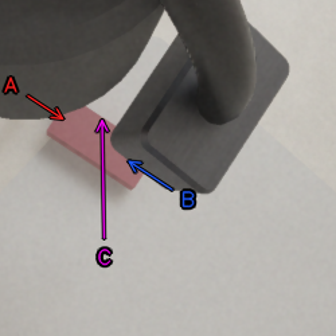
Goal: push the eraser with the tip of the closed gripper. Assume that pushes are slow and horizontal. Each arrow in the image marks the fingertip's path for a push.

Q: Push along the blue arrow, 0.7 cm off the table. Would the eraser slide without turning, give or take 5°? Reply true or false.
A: true
